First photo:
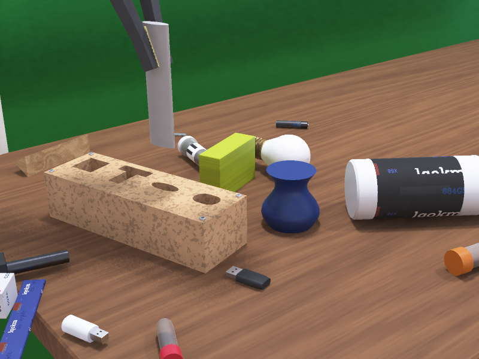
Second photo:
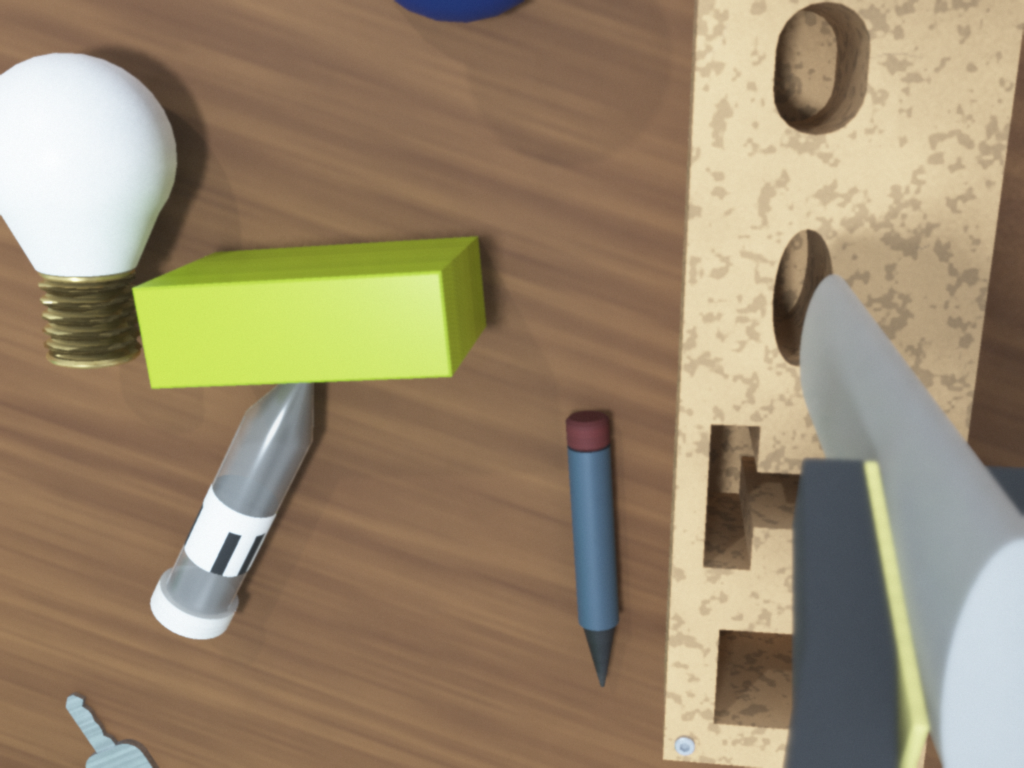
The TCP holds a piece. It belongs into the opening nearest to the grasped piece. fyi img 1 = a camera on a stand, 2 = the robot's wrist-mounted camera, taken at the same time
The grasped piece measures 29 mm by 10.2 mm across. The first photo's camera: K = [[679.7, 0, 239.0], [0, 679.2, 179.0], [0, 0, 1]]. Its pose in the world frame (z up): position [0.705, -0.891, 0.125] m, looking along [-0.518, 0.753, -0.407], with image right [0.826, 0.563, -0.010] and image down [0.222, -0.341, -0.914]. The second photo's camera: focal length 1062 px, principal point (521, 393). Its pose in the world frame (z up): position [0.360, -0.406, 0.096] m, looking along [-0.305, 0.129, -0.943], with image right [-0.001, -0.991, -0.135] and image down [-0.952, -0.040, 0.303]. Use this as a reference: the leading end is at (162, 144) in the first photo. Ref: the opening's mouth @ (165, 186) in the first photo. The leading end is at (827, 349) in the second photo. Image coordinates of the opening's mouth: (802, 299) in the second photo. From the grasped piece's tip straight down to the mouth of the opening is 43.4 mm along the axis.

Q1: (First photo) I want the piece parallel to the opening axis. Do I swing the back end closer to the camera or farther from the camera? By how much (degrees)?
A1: 0°
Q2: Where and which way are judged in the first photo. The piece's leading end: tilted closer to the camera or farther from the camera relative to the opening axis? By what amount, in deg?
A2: 0°
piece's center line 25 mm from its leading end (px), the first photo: (161, 119)
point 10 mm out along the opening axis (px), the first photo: (164, 177)
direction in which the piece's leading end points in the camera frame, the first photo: [0.01, 0.91, 0.41]
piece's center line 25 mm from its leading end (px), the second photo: (848, 388)
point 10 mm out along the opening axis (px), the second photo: (807, 309)
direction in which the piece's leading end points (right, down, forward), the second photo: [0.13, -0.30, 0.94]
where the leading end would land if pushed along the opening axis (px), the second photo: (801, 299)
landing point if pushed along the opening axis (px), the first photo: (165, 186)
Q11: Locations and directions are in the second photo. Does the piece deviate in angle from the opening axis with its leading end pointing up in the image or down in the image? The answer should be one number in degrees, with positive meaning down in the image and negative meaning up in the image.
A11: 0
